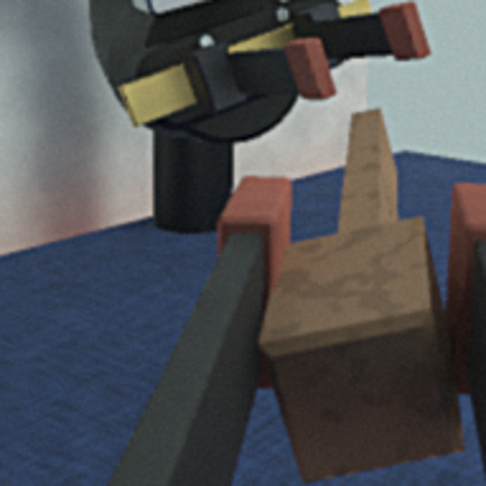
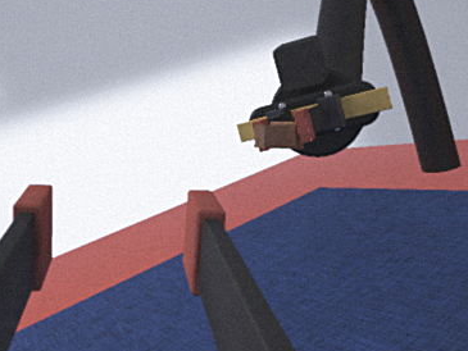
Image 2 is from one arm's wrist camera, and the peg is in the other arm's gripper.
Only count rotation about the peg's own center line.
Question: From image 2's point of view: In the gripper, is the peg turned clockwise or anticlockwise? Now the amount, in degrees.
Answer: Clockwise, 15°
